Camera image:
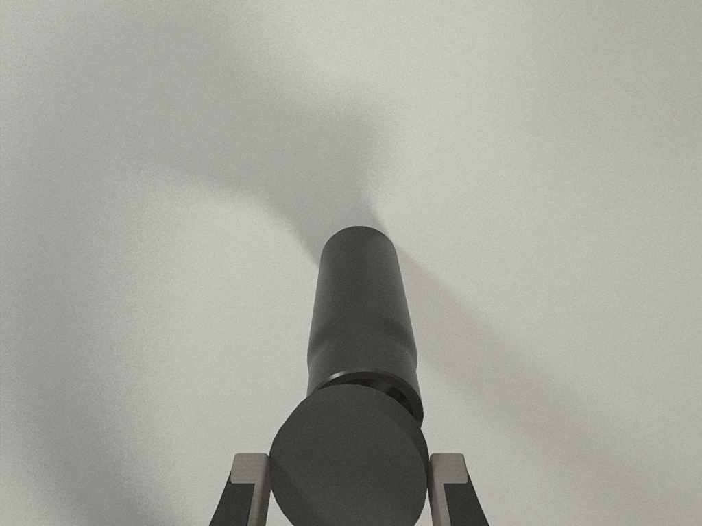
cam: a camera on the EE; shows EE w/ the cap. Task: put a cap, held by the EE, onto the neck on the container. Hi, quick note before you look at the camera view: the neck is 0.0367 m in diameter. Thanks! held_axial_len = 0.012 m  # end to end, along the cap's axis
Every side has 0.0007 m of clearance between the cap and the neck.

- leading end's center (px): (353, 455)
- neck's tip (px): (363, 418)
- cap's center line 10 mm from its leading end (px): (345, 474)
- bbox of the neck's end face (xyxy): [306, 372, 421, 461]
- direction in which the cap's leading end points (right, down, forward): [0.21, -0.14, 0.97]
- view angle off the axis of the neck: 42°
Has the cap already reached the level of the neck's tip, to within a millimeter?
no
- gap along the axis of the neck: 1.4 cm
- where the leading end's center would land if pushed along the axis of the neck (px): (353, 419)
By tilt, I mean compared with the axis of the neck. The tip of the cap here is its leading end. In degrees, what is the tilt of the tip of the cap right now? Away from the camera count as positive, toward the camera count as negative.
+17°
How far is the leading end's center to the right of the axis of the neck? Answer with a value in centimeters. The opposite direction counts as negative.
-0.3
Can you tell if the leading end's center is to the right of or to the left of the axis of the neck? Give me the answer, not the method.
left
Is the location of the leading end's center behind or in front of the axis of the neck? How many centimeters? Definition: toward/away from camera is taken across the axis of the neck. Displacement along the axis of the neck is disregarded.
0.0 cm
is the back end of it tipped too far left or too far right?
left
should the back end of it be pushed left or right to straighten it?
right
